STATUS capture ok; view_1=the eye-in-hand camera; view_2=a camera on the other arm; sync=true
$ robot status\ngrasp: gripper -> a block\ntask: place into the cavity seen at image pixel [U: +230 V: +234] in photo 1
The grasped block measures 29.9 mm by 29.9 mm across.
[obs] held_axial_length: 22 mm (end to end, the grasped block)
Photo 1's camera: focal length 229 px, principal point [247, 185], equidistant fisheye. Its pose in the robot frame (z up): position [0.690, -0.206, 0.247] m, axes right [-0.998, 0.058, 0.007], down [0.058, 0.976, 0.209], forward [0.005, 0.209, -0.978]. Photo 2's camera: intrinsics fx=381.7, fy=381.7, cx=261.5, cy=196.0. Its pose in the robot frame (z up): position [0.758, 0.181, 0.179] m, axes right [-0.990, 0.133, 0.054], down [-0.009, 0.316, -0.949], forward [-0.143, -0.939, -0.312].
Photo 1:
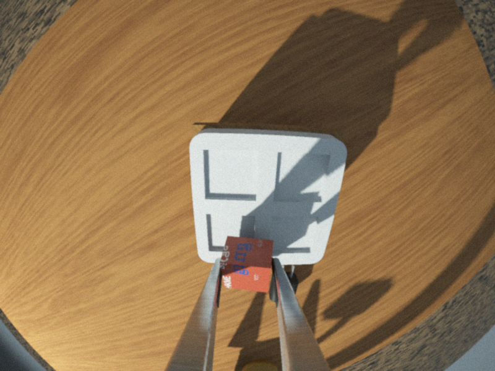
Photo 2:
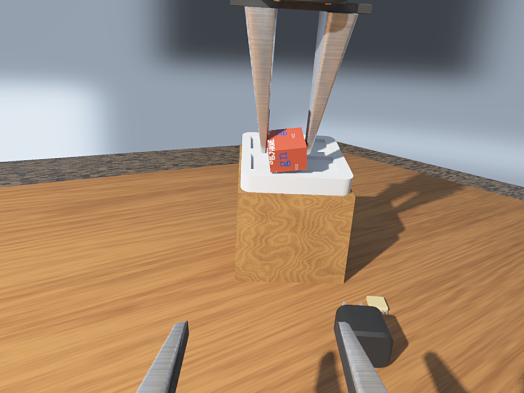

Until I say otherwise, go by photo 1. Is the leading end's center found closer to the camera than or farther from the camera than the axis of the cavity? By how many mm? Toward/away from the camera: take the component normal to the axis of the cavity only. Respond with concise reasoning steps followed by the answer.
Photo 1: leading end at [250, 252], cavity at [230, 234]
Photo 2: leading end at [286, 160], cavity at [269, 161]
Let g be the gap along the axis, d the offset away from photo 1's camera, and s the offset to the right in photo 1
s ≈ 14.0 mm
In photo 1 it looks 10.6 mm out along the axis: 0.6 g + 0.8 d - 0.06 s = 10.6
In photo 2 it looks 2.2 mm out along the axis: 0.91 g - 0.42 d + 0.03 s = 2.2
Solving: g = 6.4 mm, d = 9.5 mm
=> 9.5 mm farther

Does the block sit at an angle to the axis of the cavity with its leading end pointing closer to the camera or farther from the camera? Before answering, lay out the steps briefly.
If it were straight, the block would be seen about 41° from end-on
It's seen about 53° from end-on
Its tail end leans 53 - 41 = 12° farther from the camera, so its leading end points closer to the camera
=> closer

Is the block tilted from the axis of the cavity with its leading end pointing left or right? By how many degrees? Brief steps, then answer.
Leading end at [250, 252]
20 mm back along its center line: [245, 276]
If it were straight, that would be at [250, 273]
The difference has a component of 4.4 px left
At about 1.61 px/mm, that's 4.4 / 1.61 = 2.7 mm
Its tail end leans asin(2.7 / 20) = 8° that way, so its leading end points right
=> 8 degrees right

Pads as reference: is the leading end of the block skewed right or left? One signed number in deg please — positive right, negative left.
8

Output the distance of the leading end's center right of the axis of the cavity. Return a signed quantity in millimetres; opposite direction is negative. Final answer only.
14.0
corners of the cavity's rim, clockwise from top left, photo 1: [205, 213], [255, 215], [252, 253], [208, 251]
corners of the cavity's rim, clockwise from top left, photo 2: [250, 153], [285, 154], [289, 170], [250, 169]
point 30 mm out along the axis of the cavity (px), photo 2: [271, 129]
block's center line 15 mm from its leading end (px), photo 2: [285, 145]
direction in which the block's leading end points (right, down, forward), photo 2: [0.07, 0.74, 0.67]
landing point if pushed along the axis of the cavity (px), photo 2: [285, 167]
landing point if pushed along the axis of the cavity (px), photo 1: [250, 246]
